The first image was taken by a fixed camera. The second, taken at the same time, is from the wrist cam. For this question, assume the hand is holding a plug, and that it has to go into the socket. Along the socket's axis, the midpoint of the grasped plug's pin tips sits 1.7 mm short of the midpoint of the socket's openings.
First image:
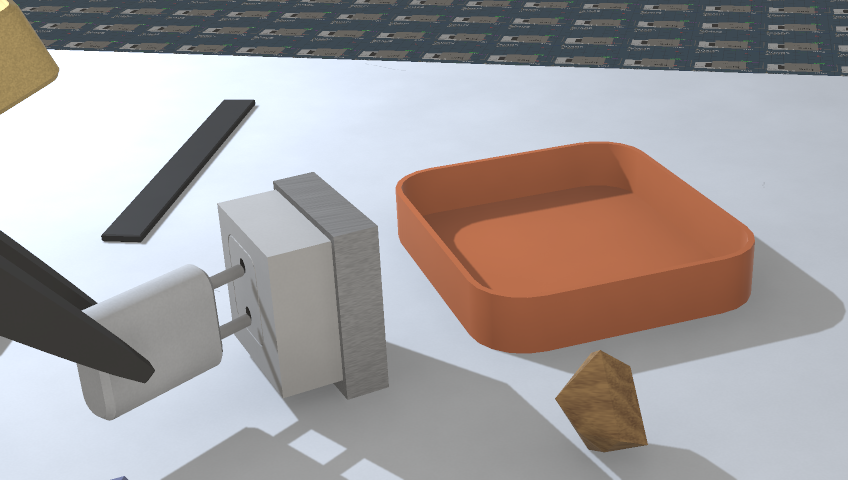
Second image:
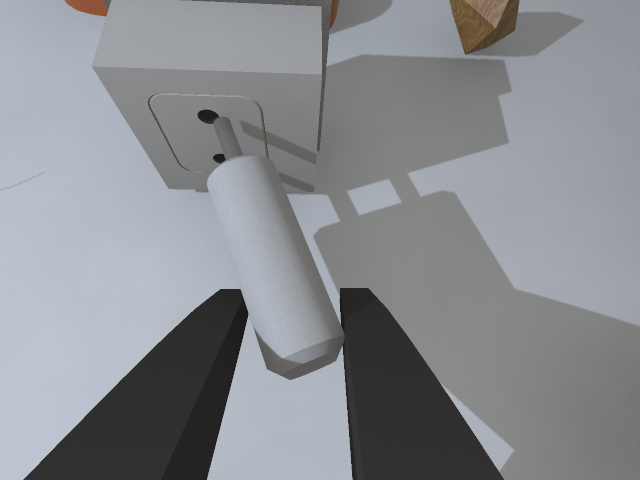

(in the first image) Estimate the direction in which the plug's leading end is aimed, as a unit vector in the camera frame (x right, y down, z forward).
[0.66, -0.34, 0.67]
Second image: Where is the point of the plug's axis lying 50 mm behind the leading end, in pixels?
(290,308)
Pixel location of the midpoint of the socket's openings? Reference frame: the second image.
(216,139)
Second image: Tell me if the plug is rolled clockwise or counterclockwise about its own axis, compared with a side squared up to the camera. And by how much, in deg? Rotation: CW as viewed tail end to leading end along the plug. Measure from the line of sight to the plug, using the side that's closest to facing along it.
0°
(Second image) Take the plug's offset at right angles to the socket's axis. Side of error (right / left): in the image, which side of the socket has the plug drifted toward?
Right
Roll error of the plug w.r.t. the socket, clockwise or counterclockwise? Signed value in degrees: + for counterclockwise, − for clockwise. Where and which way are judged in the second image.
3
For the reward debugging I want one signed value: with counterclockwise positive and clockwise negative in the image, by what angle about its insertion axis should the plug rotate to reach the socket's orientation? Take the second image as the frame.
-3°
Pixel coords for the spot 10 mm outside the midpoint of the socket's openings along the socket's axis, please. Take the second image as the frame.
(212,169)
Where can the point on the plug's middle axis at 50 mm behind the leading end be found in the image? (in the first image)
(125,352)
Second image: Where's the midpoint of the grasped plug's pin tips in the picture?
(229,144)
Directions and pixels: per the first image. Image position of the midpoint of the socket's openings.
(245,290)
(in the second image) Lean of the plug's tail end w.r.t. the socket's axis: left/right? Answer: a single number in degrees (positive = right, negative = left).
20
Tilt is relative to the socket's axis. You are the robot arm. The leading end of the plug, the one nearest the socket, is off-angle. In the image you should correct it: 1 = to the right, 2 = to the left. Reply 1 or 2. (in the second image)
1
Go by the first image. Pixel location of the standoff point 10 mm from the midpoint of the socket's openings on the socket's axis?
(218,297)
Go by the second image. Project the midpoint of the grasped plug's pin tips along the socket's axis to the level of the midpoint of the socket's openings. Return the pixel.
(229,139)
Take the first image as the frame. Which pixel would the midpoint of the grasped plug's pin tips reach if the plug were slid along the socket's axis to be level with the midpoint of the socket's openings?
(249,293)
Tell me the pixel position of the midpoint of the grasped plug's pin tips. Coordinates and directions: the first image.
(244,294)
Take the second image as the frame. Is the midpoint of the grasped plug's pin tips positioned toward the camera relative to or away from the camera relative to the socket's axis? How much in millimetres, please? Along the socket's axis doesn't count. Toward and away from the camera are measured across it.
toward, 1.4 mm
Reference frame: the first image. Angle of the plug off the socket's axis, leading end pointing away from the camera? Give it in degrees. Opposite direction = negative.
19
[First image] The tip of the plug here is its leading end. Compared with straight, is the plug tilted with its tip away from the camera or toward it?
It's tilted with its tip away from the camera.
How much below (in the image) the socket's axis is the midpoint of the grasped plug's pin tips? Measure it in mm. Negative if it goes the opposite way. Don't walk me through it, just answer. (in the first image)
1.5
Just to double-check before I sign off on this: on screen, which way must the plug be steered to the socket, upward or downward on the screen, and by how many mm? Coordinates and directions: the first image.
Upward, 1.5 mm
